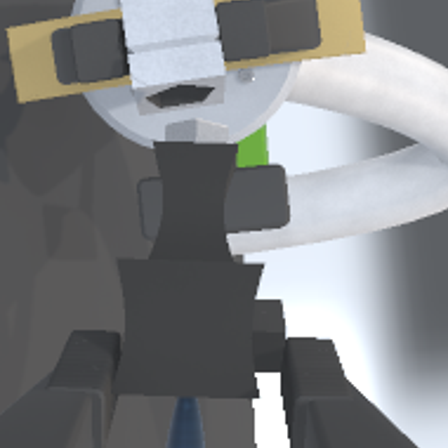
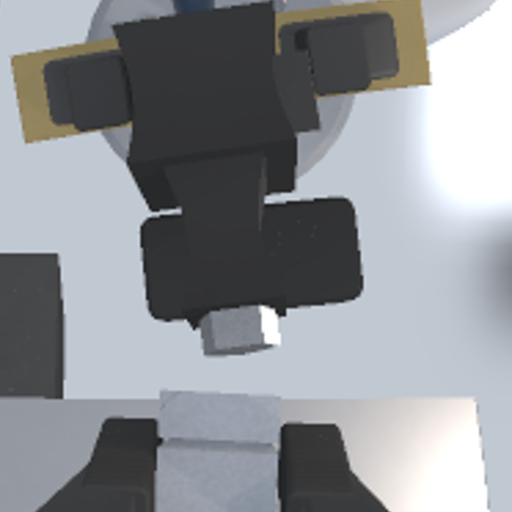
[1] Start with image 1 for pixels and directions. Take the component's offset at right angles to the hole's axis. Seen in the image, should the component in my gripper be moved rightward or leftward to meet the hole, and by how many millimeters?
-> Leftward, 2.1 mm
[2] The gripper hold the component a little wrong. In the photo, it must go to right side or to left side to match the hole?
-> Left side
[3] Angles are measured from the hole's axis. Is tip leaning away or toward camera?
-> away
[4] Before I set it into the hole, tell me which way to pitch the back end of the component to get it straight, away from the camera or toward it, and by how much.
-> Away from the camera by 2.4°
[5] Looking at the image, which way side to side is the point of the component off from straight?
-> Right
